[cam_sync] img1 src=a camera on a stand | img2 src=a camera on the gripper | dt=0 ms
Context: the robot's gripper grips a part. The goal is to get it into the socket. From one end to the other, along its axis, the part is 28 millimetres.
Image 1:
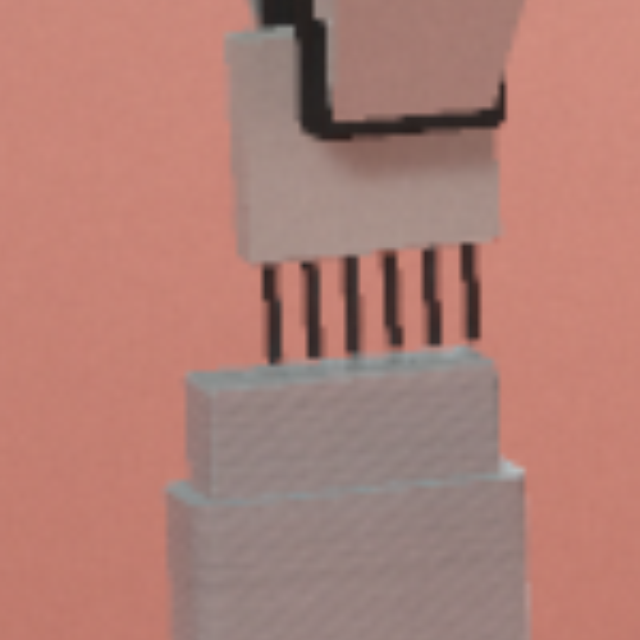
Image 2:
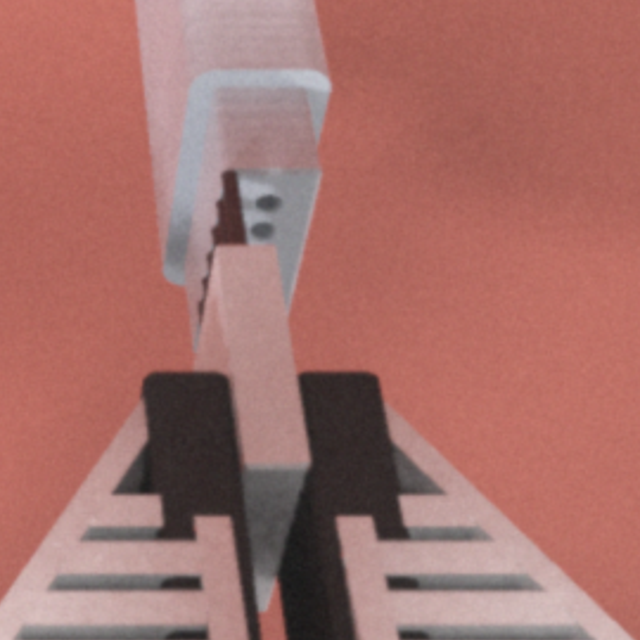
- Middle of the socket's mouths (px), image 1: [340, 366]
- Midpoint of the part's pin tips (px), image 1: [374, 350]
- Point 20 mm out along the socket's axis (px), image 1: [330, 130]
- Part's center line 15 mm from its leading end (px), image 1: [365, 175]
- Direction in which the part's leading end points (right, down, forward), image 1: [0.05, 0.99, 0.14]
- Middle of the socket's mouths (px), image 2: [254, 270]
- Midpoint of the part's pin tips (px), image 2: [216, 242]
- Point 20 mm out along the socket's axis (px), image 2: [283, 473]
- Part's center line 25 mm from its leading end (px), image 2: [252, 508]
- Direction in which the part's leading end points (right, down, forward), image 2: [-0.01, -0.76, 0.65]
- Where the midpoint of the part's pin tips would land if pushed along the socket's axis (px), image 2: [216, 239]
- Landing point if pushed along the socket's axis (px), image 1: [374, 354]

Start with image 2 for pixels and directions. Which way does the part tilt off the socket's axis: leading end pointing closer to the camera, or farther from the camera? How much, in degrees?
Closer, 1°

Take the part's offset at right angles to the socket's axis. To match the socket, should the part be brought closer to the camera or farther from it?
Farther

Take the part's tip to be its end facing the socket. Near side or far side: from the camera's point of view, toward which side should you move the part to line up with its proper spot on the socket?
Far side

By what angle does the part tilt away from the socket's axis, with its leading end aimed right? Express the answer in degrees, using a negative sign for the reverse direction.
0

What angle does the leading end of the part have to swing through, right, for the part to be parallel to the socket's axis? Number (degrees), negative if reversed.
0
